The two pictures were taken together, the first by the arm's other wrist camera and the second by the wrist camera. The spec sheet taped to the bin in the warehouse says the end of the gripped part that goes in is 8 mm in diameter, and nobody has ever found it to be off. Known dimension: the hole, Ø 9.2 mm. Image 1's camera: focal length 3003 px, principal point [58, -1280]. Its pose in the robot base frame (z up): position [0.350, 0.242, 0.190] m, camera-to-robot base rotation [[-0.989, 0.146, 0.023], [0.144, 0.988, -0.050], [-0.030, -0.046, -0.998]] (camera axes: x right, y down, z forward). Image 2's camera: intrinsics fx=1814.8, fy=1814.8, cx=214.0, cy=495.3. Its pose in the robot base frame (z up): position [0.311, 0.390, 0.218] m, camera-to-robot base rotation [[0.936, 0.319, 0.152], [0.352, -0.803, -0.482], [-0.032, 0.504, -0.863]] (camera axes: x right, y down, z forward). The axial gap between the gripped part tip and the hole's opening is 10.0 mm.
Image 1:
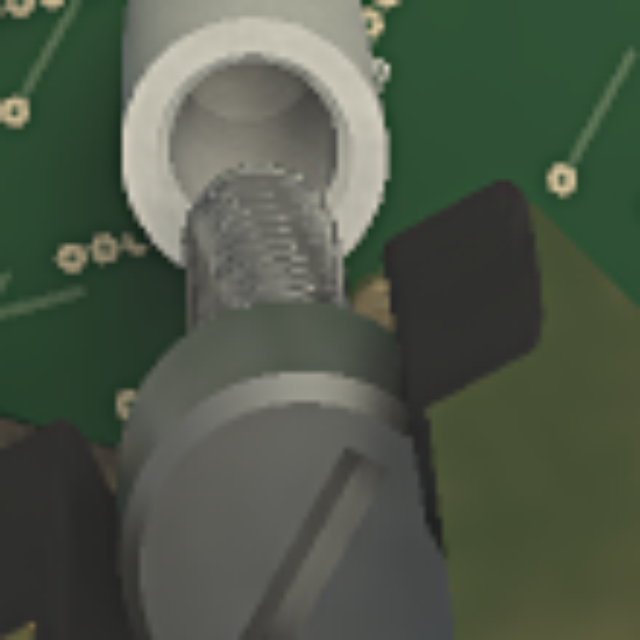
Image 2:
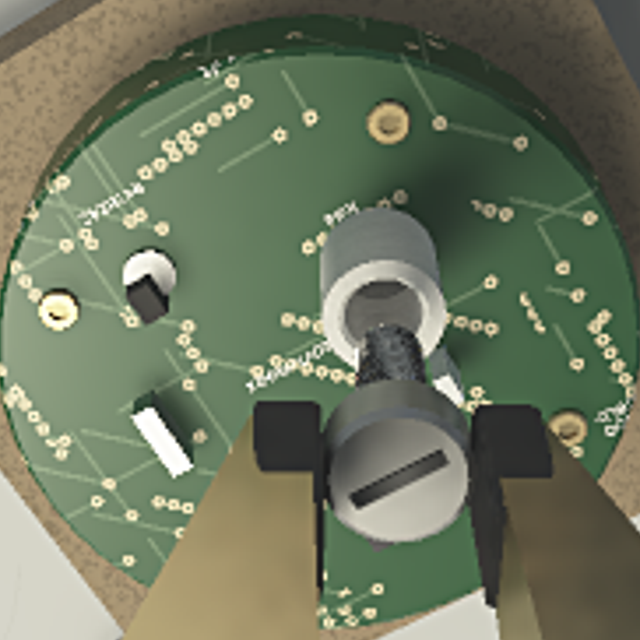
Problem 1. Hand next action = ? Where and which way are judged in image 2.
It's lined up and straight, so guide it straight in.
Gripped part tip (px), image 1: [260, 239]
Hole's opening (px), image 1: [254, 153]
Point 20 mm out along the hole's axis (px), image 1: [269, 335]
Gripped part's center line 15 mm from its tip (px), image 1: [280, 392]
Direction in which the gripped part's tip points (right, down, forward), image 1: [0.00, 0.04, 1.00]
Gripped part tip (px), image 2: [388, 355]
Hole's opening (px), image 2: [384, 317]
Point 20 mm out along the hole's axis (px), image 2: [393, 396]
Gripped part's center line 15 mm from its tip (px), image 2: [393, 415]
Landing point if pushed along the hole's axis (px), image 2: [384, 317]
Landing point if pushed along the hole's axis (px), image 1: [253, 153]
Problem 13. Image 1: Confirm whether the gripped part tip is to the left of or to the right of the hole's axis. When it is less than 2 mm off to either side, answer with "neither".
neither
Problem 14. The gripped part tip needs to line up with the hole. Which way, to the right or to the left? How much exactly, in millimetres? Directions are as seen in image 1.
0 mm
